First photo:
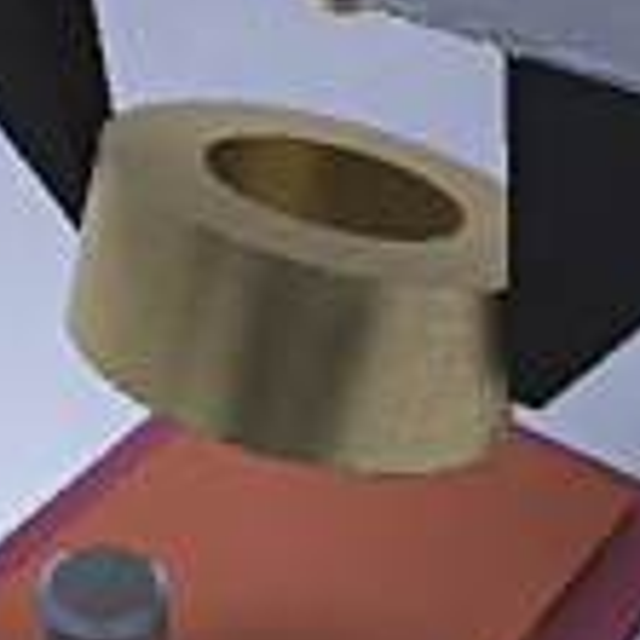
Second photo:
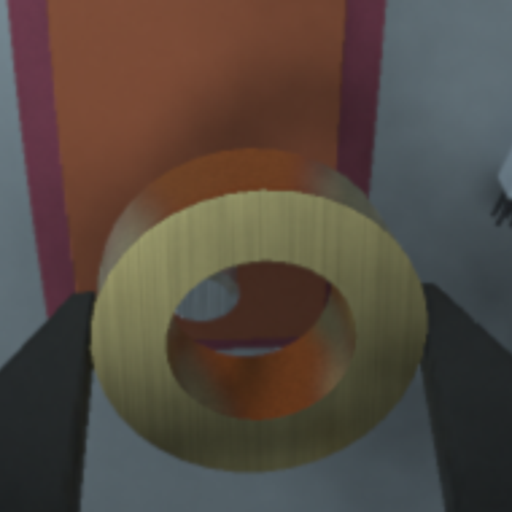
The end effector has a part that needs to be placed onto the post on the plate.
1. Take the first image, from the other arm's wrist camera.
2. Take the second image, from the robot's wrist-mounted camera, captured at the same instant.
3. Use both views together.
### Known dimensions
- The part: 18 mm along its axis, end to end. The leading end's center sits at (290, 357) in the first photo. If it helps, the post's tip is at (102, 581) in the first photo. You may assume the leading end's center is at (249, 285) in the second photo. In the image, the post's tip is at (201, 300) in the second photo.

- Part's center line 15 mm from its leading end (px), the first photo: (327, 217)
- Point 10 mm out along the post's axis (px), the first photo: (101, 506)
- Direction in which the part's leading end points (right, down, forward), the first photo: [-0.17, 0.81, 0.56]
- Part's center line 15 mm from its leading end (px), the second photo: (259, 332)
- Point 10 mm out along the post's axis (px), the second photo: (201, 338)
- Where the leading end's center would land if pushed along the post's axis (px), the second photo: (242, 212)
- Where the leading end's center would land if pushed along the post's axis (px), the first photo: (280, 501)

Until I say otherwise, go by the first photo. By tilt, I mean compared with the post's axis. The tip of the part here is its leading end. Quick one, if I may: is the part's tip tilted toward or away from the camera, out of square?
Toward

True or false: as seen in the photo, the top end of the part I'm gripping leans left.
False

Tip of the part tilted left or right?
Left

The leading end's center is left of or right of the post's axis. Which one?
Right

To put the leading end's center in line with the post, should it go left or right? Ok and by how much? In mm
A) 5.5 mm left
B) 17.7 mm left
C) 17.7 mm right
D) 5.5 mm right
B

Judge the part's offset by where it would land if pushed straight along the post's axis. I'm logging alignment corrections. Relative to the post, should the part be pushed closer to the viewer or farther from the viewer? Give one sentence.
It should be pushed closer to the viewer.

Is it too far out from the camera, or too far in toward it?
Too far out from the camera, 12.8 mm.
